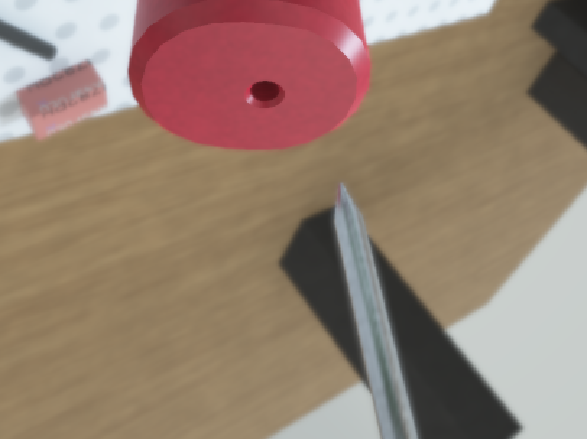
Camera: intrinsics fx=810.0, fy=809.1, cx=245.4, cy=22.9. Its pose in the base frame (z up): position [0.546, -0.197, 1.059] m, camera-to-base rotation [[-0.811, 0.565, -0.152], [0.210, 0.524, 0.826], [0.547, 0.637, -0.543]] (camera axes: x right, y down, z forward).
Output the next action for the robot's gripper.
Tilt the grasped probe's rear end 5 deg left, pivoting on its leading end. Move the grasped probe 4.9 mm left and 2.8 mm to the far side. Then slide it straight in.
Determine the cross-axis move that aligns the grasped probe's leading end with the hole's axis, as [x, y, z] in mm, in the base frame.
[4.8, 2.1, -2.1]
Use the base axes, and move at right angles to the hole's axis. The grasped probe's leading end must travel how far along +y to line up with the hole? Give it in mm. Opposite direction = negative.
2.1
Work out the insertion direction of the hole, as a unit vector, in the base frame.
[-0.49, 0.25, -0.84]
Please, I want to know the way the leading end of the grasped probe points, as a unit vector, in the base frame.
[-0.41, 0.25, -0.88]
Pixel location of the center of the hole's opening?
[264, 94]
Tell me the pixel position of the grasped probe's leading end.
[340, 184]
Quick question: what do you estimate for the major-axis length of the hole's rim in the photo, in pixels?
30
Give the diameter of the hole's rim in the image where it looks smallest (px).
20
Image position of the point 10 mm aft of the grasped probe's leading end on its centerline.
[373, 327]
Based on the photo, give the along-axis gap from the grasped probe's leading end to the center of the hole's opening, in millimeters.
10.9
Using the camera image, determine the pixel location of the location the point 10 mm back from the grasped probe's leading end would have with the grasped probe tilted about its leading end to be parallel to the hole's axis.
[357, 329]
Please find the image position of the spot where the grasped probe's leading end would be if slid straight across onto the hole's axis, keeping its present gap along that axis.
[269, 213]
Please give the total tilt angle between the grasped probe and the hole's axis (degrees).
5
